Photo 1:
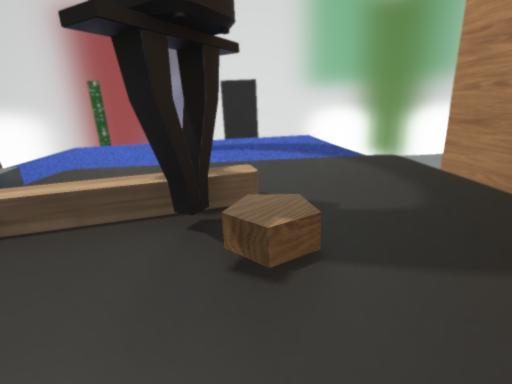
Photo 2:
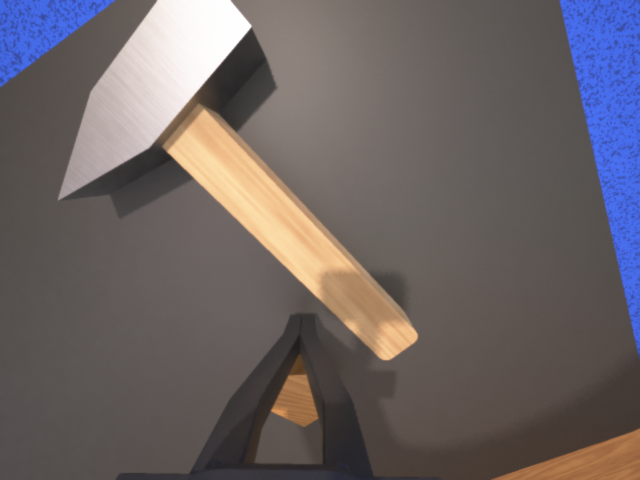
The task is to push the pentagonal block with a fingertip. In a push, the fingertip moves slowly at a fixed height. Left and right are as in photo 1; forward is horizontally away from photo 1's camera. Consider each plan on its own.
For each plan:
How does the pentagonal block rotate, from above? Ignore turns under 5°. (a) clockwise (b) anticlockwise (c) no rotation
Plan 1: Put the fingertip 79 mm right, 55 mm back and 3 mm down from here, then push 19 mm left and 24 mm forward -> b
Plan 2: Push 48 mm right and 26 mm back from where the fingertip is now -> c
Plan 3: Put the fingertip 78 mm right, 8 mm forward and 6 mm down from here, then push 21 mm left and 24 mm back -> c
